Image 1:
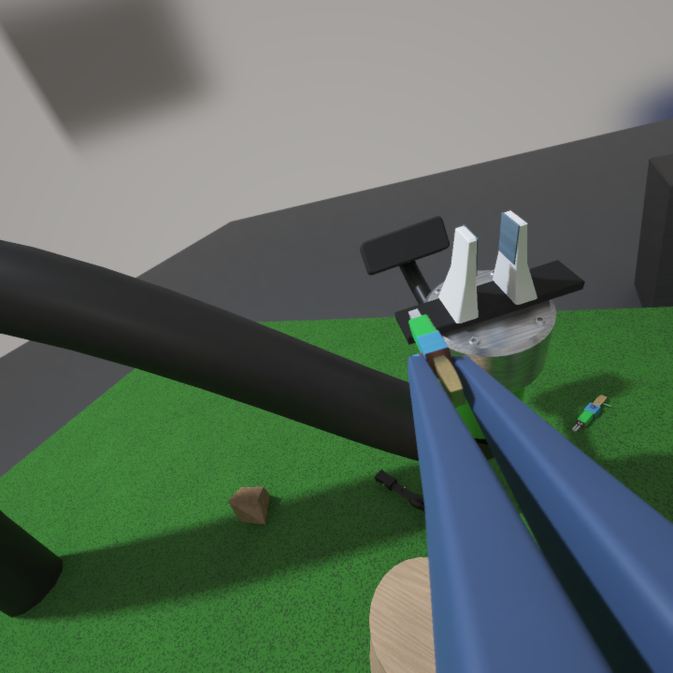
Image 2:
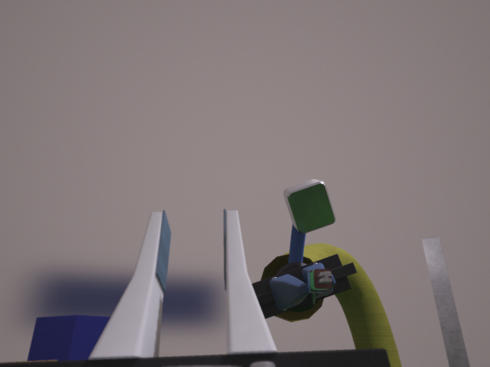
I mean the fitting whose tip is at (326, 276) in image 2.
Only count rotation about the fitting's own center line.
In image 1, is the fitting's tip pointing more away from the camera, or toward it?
Away
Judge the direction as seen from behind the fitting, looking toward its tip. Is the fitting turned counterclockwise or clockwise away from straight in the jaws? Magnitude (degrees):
Counterclockwise, 19 degrees
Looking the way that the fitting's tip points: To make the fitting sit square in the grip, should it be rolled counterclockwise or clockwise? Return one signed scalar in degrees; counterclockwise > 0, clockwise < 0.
-19
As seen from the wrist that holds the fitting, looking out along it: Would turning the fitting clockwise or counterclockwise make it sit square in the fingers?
Clockwise
